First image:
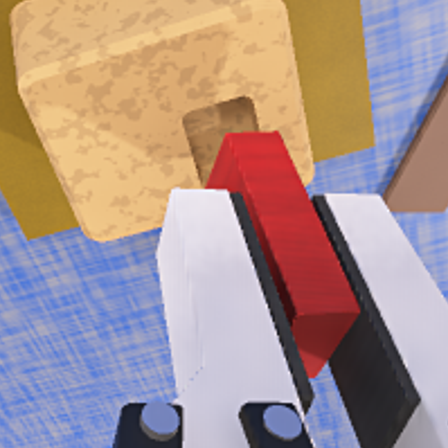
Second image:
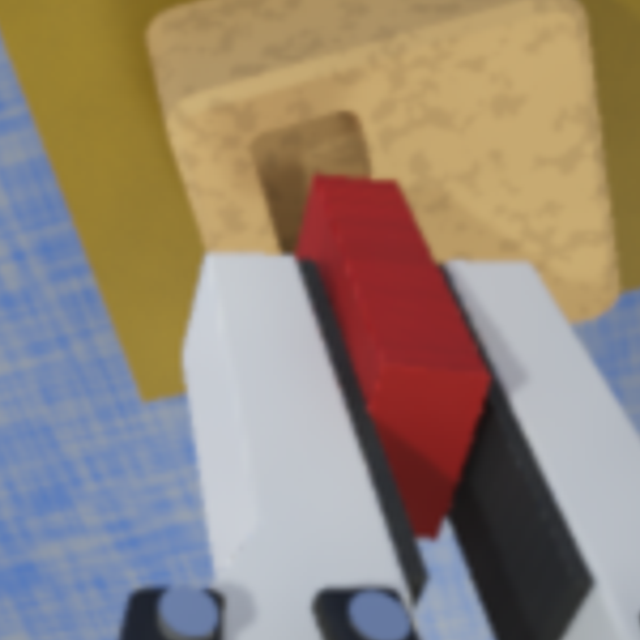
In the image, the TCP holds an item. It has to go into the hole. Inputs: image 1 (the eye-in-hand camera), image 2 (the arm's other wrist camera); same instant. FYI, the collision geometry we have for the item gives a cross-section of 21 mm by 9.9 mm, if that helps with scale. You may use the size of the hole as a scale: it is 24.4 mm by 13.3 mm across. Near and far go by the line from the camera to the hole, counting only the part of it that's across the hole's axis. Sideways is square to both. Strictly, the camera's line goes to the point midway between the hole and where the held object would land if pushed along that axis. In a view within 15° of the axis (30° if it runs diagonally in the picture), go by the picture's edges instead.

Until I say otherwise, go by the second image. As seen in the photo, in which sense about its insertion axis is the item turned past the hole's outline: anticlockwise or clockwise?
clockwise
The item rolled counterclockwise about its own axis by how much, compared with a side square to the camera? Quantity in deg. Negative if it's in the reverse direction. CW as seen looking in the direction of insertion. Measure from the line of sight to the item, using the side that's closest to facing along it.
-27
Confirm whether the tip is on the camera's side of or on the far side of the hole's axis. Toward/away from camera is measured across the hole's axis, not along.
Far side
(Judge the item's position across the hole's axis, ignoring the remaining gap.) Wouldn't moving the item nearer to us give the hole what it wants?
Yes
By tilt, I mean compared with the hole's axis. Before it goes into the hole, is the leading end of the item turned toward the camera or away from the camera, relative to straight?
away
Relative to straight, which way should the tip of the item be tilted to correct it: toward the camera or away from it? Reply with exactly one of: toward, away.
toward
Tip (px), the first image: (237, 169)
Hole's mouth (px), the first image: (227, 148)
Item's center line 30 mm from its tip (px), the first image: (293, 313)
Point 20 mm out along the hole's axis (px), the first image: (256, 226)
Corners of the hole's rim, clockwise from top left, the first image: (179, 114), (251, 93), (270, 179), (205, 197)
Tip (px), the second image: (338, 251)
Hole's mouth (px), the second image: (321, 199)
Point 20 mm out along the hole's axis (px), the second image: (361, 304)
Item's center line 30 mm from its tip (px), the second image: (396, 414)
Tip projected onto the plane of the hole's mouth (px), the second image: (323, 212)
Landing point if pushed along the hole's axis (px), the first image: (226, 140)
